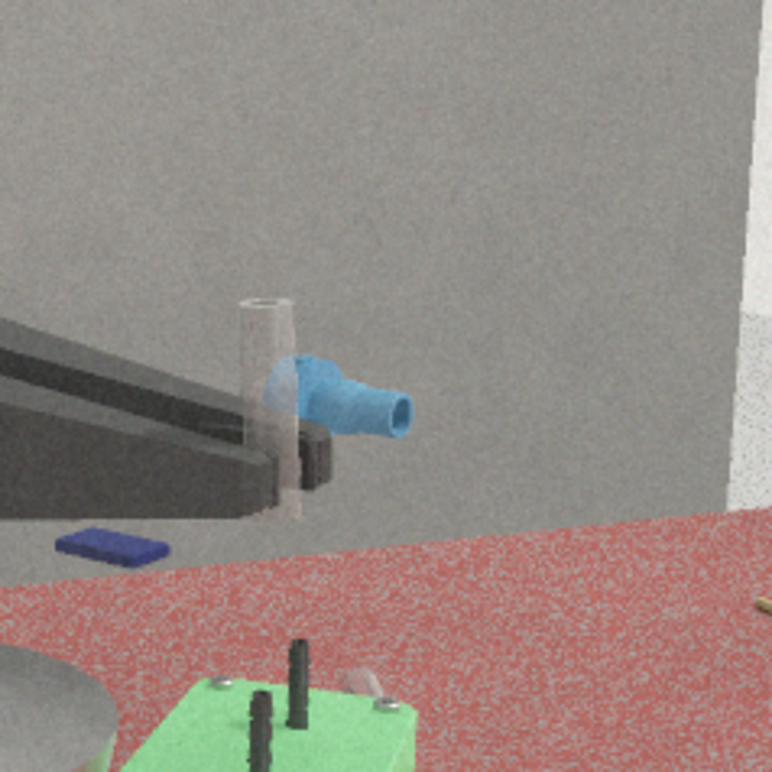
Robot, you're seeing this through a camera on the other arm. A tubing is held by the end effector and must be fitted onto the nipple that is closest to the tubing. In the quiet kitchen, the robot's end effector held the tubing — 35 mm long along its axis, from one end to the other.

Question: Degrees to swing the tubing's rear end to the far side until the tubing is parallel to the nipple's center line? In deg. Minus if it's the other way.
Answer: 3
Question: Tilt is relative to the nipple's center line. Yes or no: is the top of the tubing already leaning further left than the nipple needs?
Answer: yes
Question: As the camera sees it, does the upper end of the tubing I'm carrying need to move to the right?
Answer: Yes
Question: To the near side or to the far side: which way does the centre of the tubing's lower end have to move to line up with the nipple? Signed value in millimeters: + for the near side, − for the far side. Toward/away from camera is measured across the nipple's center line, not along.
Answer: 5.0
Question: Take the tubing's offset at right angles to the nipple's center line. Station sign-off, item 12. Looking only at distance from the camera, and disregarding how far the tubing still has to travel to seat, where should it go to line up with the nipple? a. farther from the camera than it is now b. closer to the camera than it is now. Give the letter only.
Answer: b
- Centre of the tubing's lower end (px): (274, 516)
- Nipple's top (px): (261, 693)
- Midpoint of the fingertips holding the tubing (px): (296, 472)
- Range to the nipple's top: 27.2 cm
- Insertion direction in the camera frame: [-0.01, 0.99, 0.15]
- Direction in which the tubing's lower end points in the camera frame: [0.06, 0.98, 0.18]
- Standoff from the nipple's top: 28.4 mm
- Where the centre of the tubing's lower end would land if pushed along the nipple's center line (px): (269, 683)
